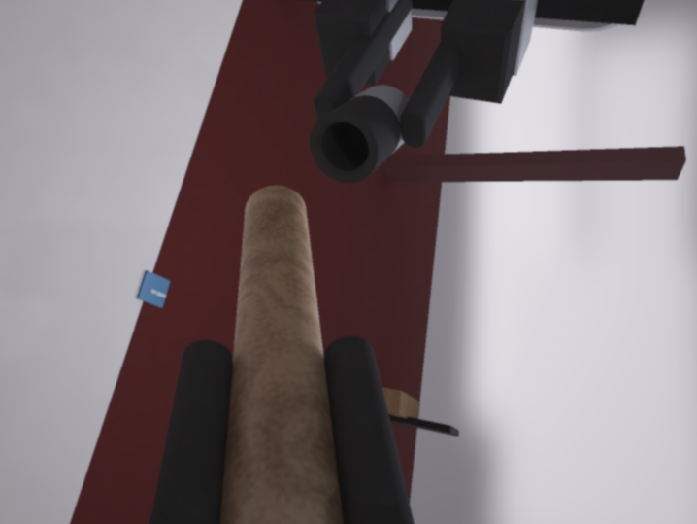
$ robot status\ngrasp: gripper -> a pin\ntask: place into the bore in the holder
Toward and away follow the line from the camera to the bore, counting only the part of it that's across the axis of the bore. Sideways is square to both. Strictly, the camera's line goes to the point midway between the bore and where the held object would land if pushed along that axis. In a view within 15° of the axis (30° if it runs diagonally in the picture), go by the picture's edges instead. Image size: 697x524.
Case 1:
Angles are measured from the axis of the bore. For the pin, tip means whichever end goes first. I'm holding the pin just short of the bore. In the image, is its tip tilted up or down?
Up

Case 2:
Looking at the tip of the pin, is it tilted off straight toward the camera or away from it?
Away

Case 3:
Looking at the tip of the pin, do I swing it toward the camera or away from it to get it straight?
Toward

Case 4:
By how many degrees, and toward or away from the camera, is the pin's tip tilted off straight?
22 degrees, away from the camera.

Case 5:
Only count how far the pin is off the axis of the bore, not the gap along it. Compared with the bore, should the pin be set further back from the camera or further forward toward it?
Further forward

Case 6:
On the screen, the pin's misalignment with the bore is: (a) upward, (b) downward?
(b) downward
